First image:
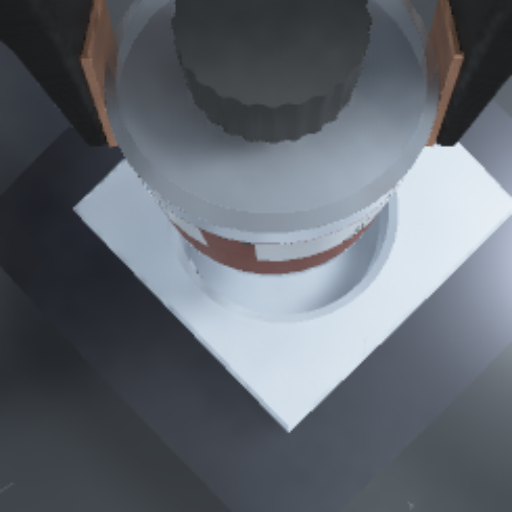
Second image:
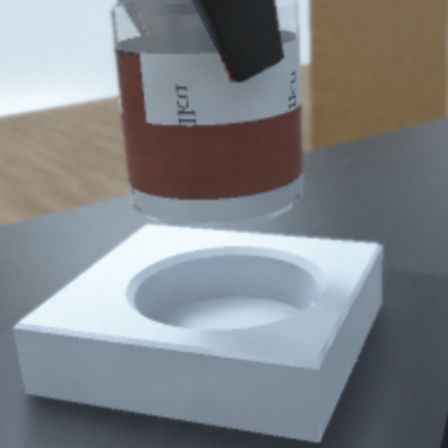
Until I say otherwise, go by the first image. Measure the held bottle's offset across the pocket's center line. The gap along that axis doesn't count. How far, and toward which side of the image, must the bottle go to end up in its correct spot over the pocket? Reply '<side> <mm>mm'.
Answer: right 3mm

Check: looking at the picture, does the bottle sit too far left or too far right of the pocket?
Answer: Too far left

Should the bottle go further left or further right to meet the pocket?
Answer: right

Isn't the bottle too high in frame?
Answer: Yes

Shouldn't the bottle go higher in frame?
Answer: No

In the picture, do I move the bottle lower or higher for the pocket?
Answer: Move it lower in the picture.
